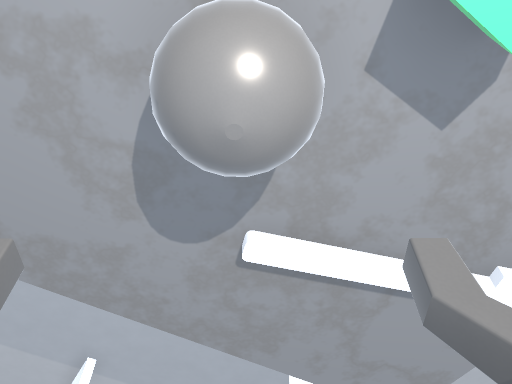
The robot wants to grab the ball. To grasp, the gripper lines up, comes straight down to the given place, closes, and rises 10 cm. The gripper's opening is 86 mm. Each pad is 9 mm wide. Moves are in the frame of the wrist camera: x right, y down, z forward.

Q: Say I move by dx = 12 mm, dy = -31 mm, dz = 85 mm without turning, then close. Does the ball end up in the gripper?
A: No

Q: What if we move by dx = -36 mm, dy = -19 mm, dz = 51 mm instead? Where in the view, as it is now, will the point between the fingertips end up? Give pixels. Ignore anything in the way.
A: (117, 175)

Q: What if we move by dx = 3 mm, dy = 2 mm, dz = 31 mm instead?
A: (233, 245)

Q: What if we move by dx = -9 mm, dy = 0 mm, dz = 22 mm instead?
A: (188, 243)

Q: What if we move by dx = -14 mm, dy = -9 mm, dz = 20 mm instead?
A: (167, 209)
